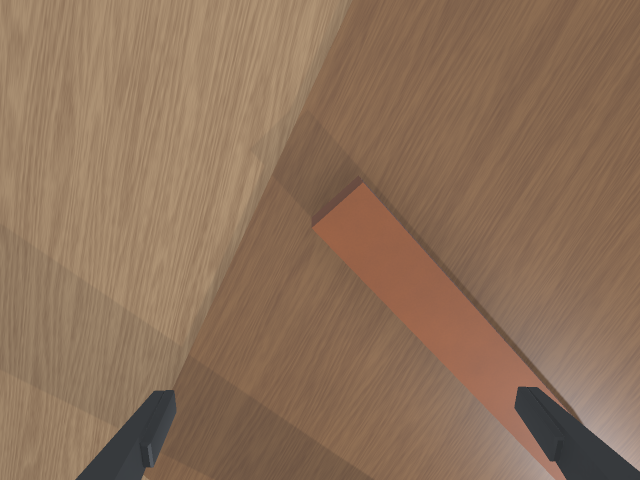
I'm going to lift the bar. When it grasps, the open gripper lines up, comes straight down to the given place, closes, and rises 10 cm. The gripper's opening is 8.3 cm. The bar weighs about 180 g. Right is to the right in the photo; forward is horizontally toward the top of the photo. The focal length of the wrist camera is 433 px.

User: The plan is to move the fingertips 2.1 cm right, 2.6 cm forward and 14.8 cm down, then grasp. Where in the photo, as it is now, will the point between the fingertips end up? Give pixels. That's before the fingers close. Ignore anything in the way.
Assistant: (362, 180)

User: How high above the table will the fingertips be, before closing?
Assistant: 0.9 cm

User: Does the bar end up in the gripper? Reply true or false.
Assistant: false

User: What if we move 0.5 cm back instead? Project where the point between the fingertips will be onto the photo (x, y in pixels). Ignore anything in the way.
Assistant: (347, 414)

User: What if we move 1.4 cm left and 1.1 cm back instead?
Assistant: (292, 435)
